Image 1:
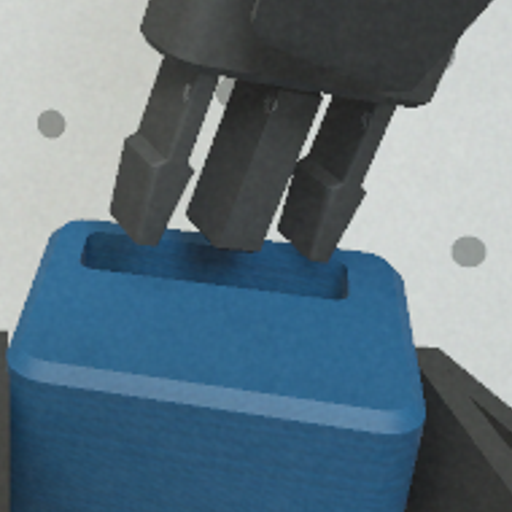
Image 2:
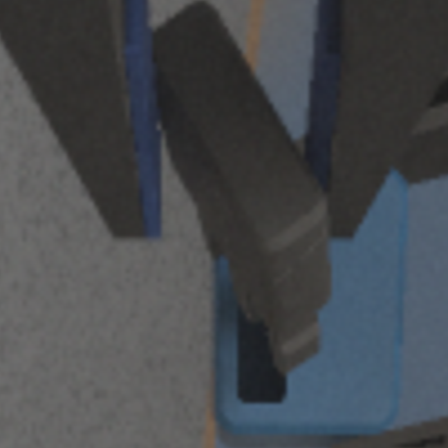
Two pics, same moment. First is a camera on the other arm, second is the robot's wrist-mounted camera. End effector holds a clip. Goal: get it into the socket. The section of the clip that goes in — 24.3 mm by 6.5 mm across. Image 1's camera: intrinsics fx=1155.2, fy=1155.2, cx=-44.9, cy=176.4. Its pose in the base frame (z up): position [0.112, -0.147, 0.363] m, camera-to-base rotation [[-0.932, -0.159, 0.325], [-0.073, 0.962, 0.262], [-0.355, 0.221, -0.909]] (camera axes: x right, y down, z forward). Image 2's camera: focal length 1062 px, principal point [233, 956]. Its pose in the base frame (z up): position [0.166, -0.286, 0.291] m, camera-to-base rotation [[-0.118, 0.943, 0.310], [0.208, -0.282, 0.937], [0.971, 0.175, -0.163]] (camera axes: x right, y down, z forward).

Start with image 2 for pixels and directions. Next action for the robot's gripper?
Swing the clip's rear end 7 degrees right and 14 degrees down in the image, pivoting on its tip. Roll it 32 degrees clockwise, as seen from its rear end. Then slide it straight in.
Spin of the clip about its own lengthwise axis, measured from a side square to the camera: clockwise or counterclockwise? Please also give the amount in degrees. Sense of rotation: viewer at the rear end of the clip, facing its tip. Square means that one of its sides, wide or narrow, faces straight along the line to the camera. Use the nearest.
21 degrees counterclockwise
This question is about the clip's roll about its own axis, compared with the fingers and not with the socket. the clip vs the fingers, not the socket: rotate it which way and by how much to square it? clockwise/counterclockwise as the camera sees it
clockwise, 31°
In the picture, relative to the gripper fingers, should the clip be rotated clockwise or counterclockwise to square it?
It should be rotated clockwise.
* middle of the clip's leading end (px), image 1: [219, 237]
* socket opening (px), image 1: [212, 264]
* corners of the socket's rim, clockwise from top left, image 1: [88, 230], [346, 261], [350, 302], [77, 267]
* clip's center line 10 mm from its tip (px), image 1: [257, 143]
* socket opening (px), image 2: [262, 308]
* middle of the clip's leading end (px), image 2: [263, 299]
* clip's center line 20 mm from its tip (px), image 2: [248, 213]
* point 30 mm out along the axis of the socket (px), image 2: [269, 241]
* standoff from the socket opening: 3 mm
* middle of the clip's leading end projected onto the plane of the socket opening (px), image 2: [262, 304]
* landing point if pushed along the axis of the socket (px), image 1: [216, 264]
